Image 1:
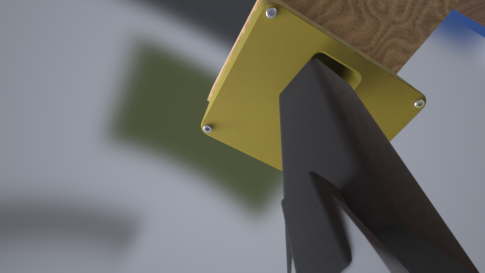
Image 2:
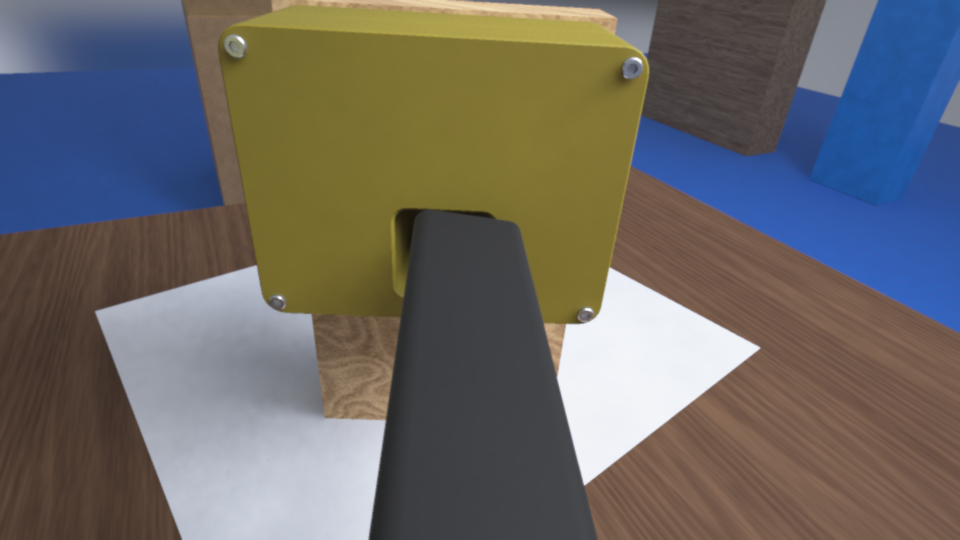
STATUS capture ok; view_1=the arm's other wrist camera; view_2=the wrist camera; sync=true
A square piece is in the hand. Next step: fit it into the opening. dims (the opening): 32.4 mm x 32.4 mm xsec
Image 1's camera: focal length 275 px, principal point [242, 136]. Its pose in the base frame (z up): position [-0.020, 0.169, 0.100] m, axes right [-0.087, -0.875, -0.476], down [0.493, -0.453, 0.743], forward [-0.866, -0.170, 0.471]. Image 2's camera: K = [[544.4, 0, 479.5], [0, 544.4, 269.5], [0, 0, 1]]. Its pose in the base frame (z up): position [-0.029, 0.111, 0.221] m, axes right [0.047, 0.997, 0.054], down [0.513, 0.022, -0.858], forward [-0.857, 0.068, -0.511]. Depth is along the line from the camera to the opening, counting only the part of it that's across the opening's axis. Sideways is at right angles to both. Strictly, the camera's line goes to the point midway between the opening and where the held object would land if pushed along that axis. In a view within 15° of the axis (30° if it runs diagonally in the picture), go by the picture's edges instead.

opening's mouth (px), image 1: [324, 86]
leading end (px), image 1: [314, 94]
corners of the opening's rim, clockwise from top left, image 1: [318, 50], [362, 76], [329, 118], [287, 95]
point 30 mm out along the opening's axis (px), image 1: [335, 107]
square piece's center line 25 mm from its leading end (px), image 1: [321, 112]
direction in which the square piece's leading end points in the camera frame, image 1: [0.09, -0.51, 0.85]
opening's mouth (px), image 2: [444, 257]
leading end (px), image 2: [462, 262]
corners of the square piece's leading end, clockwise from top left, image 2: [416, 207], [523, 223], [502, 311], [404, 299]
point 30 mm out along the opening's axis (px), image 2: [438, 309]
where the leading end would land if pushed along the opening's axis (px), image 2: [462, 246]
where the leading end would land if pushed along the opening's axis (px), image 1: [311, 87]

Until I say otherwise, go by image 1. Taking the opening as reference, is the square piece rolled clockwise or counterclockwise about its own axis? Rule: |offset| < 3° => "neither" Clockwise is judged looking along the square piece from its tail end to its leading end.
clockwise

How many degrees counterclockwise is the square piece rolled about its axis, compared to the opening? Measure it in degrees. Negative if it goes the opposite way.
-7

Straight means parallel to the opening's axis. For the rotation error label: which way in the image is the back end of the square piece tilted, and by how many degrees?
Left, 2°

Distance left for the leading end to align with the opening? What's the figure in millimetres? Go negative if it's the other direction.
-6.6

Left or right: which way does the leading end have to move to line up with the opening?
right

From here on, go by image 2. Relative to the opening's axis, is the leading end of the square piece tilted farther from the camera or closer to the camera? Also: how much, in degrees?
1° farther
